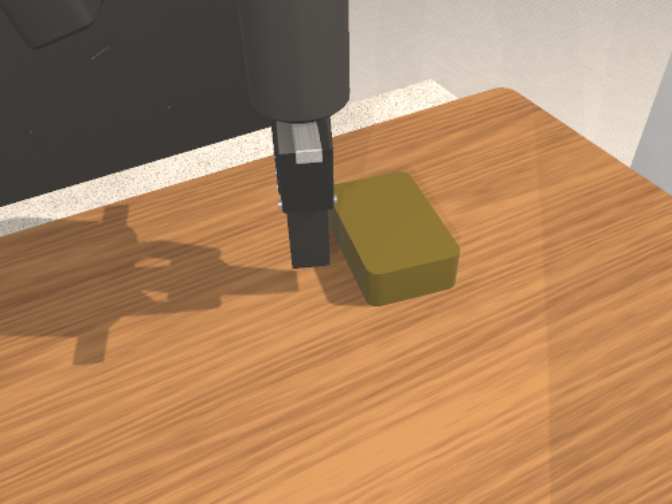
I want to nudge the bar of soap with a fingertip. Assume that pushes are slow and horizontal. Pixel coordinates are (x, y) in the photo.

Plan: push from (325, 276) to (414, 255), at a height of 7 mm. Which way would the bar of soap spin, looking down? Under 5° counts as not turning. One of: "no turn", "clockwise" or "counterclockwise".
counterclockwise
